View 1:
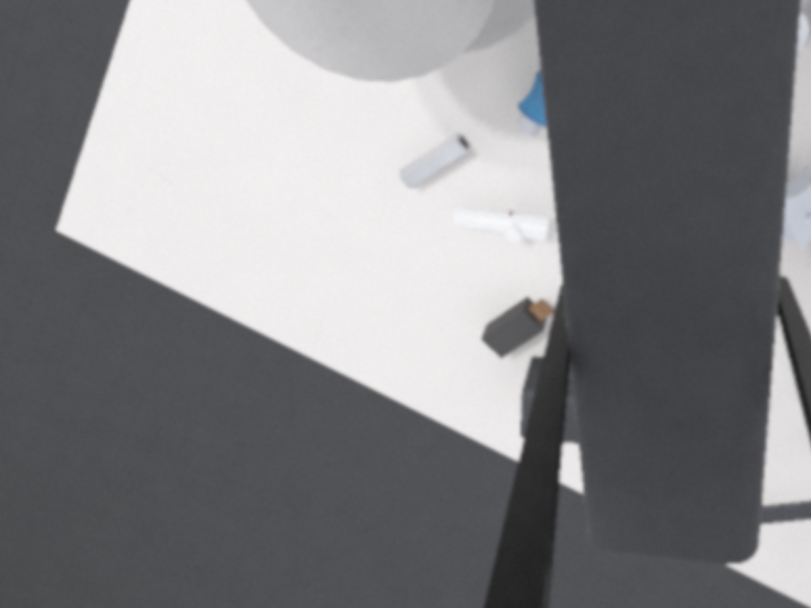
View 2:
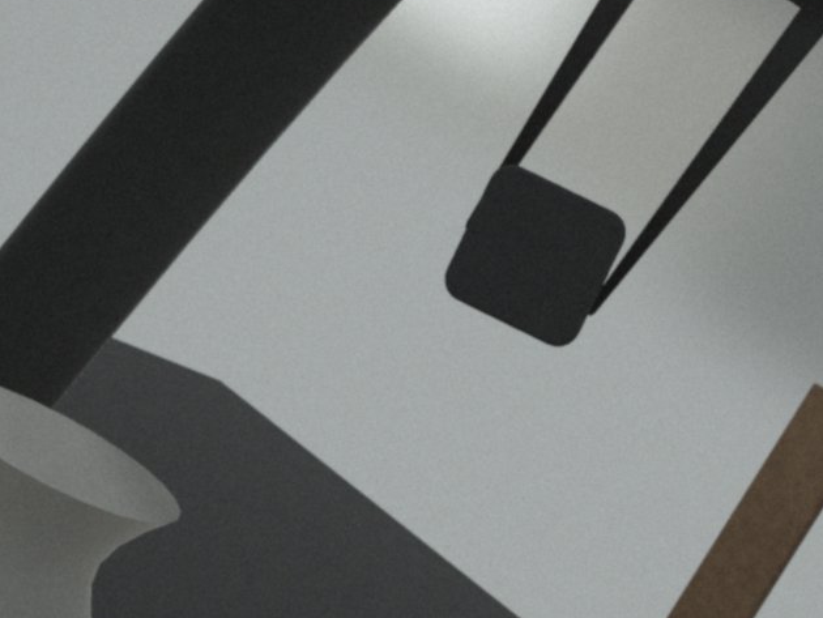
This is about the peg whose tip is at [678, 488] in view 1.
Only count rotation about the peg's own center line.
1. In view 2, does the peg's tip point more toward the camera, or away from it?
Toward
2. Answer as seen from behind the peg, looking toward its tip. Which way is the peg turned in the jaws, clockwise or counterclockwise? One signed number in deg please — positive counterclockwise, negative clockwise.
-9.2
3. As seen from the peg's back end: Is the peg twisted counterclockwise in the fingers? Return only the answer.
No
